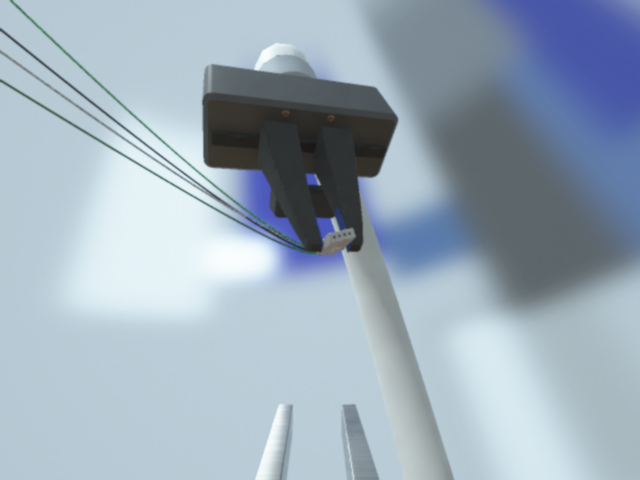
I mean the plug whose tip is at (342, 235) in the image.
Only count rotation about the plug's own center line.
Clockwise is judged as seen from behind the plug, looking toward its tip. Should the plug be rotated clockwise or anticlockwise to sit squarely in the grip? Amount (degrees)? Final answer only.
13° anticlockwise
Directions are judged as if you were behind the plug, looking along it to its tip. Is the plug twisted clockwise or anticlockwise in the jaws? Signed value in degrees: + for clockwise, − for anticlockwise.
+13
